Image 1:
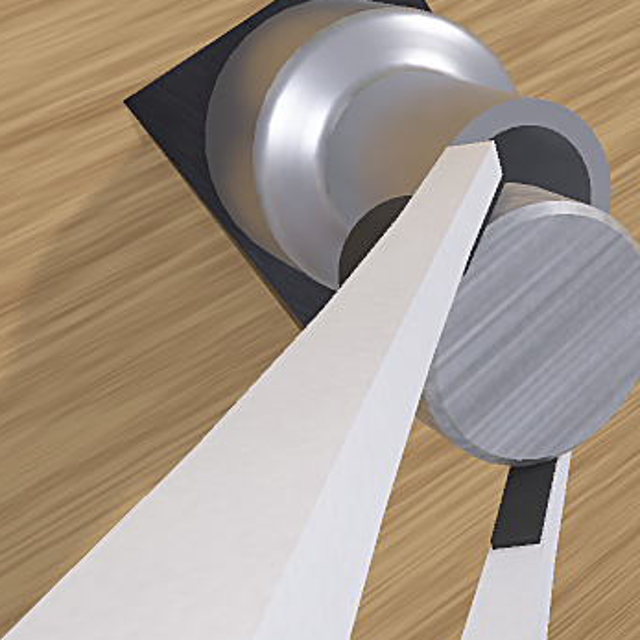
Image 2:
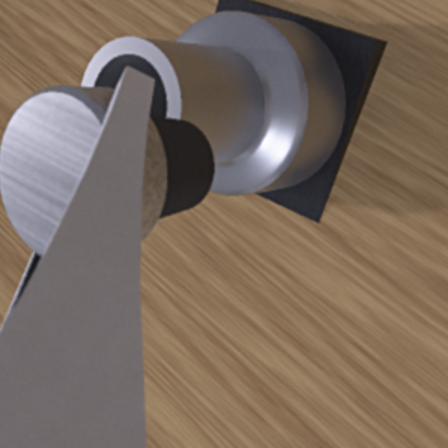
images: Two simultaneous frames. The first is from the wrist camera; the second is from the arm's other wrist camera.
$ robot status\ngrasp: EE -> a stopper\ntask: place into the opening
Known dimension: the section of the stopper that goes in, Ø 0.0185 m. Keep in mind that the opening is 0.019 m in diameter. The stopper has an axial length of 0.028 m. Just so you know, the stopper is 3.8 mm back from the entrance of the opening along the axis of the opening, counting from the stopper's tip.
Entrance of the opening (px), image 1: (526, 203)
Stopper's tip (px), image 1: (408, 266)
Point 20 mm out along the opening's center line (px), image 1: (624, 239)
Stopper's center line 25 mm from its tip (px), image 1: (532, 329)
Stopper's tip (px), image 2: (177, 165)
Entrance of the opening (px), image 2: (127, 104)
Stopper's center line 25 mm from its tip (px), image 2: (71, 174)
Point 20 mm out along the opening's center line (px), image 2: (46, 104)
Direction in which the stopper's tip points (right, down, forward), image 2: [0.55, -0.07, 0.83]
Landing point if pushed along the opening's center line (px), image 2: (190, 163)
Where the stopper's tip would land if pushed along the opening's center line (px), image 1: (392, 259)
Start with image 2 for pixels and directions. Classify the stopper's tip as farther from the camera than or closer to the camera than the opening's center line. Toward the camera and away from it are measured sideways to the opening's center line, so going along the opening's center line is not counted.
Closer
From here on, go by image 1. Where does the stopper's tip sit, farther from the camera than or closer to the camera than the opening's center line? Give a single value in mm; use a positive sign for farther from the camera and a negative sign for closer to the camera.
-13.4
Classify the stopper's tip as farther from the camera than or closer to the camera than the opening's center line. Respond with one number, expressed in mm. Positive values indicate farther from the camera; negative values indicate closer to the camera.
-13.4
